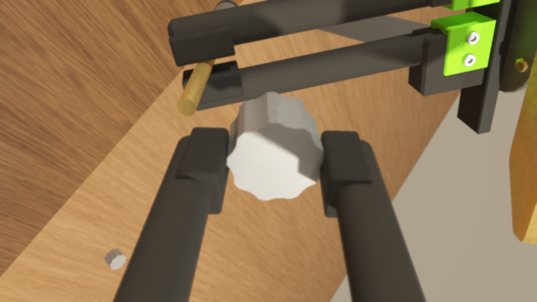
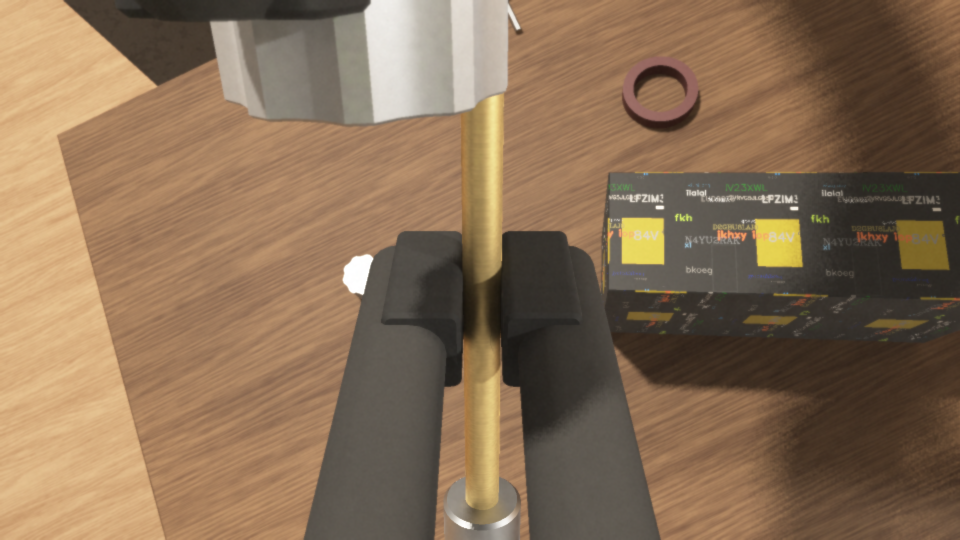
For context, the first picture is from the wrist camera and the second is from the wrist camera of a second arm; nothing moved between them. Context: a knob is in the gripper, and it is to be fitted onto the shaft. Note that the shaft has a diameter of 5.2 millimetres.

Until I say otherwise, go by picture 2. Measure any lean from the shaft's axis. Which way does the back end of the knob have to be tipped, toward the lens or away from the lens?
Away from the lens

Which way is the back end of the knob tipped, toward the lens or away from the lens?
Toward the lens

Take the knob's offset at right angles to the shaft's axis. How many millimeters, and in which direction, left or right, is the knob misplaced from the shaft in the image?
11.1 mm, left

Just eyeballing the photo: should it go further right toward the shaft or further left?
It should go further right.

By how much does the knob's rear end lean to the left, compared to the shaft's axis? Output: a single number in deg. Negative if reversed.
1

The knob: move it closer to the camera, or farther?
Farther

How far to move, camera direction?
21.5 mm away from the camera.
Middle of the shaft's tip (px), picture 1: (186, 107)
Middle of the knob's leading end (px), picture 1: (273, 130)
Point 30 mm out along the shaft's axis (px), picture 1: (155, 178)
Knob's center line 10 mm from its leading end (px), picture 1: (274, 150)
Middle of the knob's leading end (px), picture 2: (370, 89)
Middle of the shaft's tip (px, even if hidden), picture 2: (482, 66)
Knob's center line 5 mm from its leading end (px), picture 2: (364, 28)
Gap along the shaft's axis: 0.9 mm
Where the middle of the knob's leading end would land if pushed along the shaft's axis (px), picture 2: (370, 100)
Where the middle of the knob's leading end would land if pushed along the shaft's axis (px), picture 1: (273, 128)
